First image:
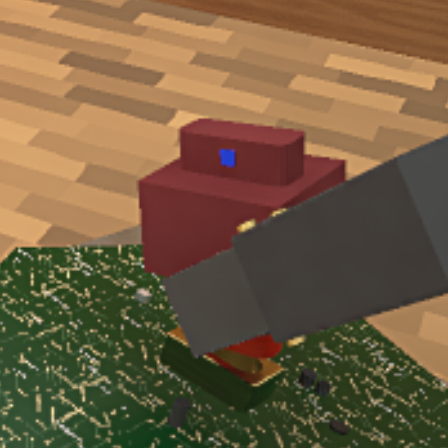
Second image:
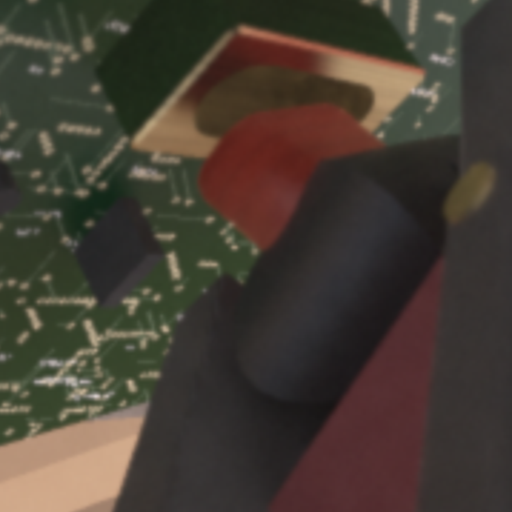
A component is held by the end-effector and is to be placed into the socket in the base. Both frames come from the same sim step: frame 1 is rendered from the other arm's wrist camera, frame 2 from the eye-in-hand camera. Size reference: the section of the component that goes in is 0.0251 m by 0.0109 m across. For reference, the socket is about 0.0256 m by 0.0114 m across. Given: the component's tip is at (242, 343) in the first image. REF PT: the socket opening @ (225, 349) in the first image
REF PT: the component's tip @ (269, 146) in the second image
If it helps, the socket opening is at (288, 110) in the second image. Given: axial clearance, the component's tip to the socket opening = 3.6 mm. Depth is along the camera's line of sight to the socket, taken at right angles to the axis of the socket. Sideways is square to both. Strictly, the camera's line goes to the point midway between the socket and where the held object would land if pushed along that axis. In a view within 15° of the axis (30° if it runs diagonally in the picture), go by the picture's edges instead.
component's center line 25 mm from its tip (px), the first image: (241, 270)
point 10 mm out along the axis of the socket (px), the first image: (236, 322)
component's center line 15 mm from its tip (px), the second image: (373, 235)
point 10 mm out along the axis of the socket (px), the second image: (331, 181)
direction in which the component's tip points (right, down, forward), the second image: [-0.73, -0.60, 0.32]
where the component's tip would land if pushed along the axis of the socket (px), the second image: (255, 120)
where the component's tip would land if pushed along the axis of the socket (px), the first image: (238, 353)
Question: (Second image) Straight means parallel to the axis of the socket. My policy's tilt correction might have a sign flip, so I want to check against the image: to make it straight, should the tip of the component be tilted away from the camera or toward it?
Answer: The tip should be tilted away from the camera.
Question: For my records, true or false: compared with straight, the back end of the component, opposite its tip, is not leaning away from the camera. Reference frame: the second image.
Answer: False
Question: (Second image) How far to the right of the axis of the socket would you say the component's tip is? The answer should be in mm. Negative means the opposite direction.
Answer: -4
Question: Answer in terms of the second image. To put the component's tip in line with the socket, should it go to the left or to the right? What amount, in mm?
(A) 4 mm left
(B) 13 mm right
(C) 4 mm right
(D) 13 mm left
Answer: C
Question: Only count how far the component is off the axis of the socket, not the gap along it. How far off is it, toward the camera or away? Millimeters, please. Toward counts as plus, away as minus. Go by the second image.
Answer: +2 mm
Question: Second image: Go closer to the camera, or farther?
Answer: Farther.
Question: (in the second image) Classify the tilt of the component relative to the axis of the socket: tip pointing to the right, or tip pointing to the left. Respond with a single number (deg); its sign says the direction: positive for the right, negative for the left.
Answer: -18
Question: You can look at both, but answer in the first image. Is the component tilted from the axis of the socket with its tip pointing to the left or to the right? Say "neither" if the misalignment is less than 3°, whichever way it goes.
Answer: right
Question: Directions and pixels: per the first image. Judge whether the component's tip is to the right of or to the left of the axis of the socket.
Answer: right
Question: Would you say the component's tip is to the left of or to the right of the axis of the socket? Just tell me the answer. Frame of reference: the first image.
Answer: right
